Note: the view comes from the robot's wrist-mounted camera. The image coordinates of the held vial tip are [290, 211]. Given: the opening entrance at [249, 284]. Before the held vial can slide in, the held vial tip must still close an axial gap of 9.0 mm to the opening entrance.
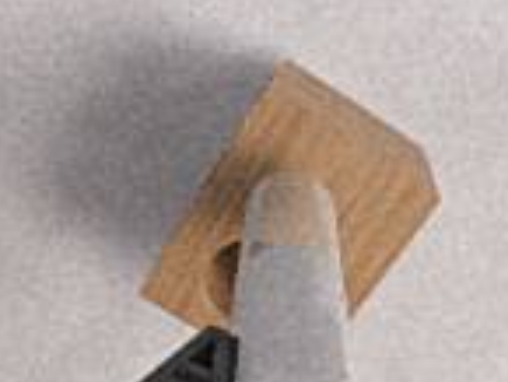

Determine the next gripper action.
Swing the held vial's back end 4° left, pivoting on its tip. Move the held vial 0.0050 m left and 0.0239 m farther from the camera. Then push it straight in.
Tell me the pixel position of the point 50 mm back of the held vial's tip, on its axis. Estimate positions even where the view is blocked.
[289, 306]
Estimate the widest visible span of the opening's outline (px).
91 px
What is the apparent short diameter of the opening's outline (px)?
83 px
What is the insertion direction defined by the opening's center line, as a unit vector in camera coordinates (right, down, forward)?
[0.03, -0.45, 0.89]
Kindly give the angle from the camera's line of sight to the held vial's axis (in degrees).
20°
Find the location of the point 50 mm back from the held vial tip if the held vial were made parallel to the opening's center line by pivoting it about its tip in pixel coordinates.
[270, 296]
